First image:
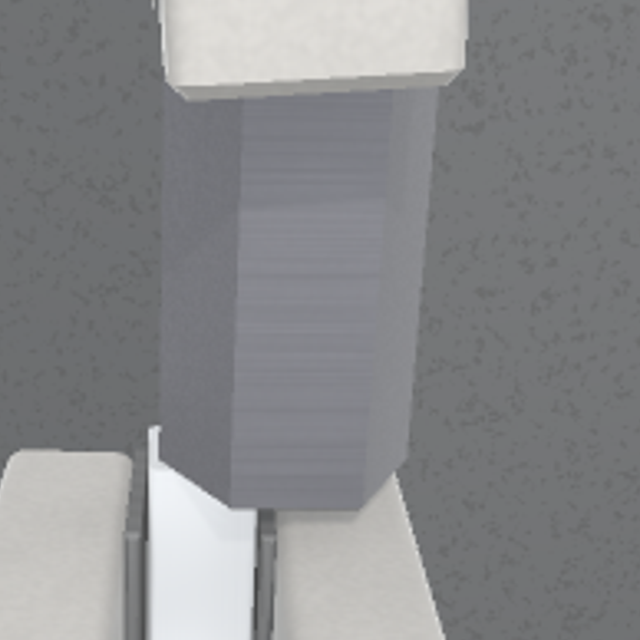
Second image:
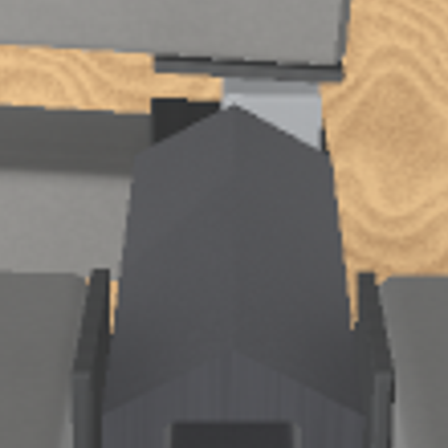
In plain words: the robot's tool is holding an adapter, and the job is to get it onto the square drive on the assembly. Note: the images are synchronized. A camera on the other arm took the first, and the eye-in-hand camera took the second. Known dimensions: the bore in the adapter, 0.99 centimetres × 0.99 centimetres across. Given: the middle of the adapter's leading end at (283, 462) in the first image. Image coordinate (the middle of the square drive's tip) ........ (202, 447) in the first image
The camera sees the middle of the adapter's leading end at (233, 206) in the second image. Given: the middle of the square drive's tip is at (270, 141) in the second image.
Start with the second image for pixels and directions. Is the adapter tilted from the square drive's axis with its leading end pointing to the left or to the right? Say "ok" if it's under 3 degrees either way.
ok
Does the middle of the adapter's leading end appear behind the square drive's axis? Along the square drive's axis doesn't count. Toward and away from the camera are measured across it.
Yes
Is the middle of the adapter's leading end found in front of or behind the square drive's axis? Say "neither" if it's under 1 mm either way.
Behind
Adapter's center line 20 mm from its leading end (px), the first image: (294, 241)
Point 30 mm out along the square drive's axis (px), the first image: (211, 111)
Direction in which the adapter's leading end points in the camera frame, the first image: [-0.03, 0.92, 0.38]
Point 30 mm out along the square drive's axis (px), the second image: (277, 286)
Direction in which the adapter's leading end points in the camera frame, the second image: [-0.04, -0.41, 0.91]
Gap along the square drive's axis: 0.2 mm
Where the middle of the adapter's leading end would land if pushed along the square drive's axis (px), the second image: (233, 205)
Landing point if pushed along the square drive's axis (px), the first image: (283, 463)
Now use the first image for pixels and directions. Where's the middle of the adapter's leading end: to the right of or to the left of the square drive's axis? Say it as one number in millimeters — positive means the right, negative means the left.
7.2
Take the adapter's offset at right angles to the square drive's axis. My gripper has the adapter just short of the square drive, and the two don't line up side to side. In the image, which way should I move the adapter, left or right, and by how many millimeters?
Left, 7.2 mm
